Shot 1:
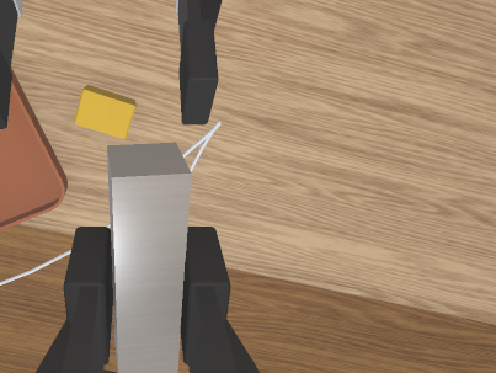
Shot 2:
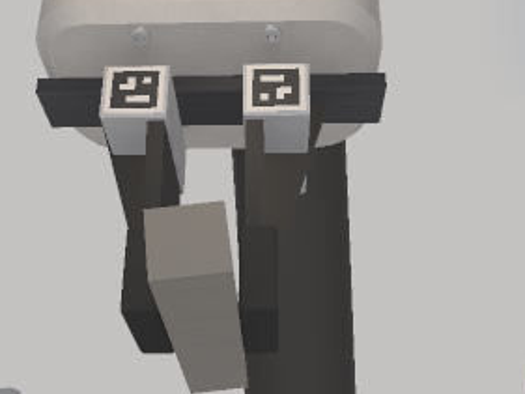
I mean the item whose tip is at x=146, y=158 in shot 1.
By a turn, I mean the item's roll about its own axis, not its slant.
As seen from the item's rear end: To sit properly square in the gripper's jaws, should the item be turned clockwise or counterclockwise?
Counterclockwise
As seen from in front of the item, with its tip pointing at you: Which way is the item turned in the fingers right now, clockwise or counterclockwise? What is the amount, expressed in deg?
7° counterclockwise
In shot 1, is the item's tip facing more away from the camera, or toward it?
Toward
